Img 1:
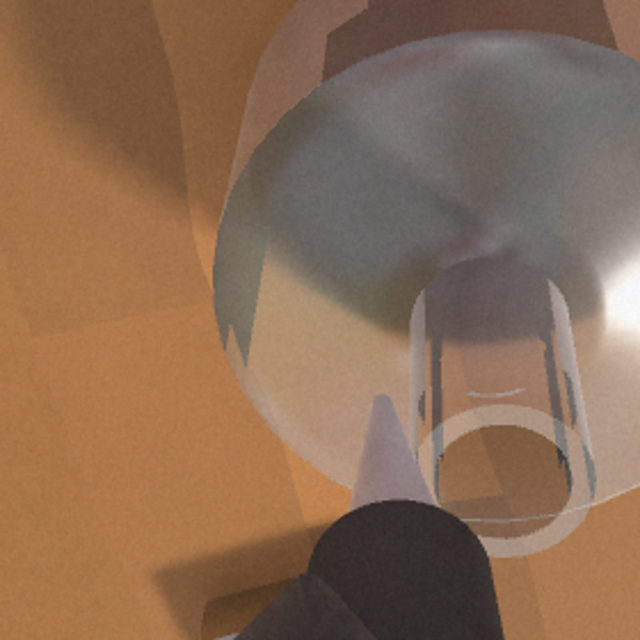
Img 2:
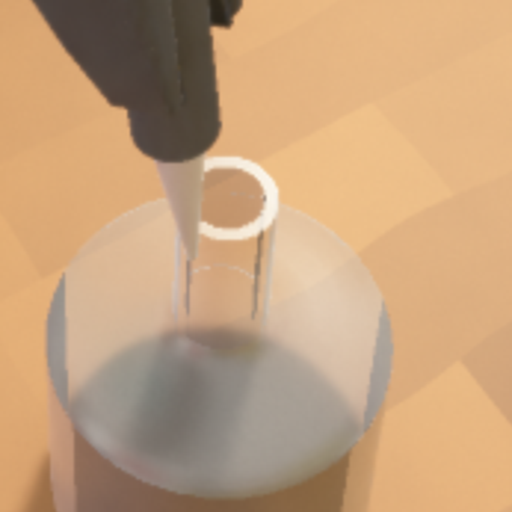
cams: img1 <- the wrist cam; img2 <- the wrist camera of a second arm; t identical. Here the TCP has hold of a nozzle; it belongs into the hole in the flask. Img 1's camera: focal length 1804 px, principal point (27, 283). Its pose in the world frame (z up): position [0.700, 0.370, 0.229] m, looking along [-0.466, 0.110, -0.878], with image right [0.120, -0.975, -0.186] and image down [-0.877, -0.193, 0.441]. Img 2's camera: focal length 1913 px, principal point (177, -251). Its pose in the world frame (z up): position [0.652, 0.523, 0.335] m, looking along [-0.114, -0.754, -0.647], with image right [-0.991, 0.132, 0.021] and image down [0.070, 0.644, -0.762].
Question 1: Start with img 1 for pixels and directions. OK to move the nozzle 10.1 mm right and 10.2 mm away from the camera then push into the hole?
Not yet. Swing the nozzle's tail end 3 degrees left and 5 degrees away from the camera, pivoting on its tip. Then make that move, and slide it straight in.
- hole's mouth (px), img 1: (502, 482)
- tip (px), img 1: (381, 403)
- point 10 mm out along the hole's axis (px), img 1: (507, 546)
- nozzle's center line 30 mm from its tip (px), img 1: (398, 580)
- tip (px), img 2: (192, 255)
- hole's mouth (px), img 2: (227, 197)
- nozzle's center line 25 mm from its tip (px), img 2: (178, 149)
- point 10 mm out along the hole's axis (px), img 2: (230, 157)
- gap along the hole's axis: 3.3 mm
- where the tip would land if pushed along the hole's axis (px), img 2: (191, 268)
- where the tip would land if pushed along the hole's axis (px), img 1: (382, 384)
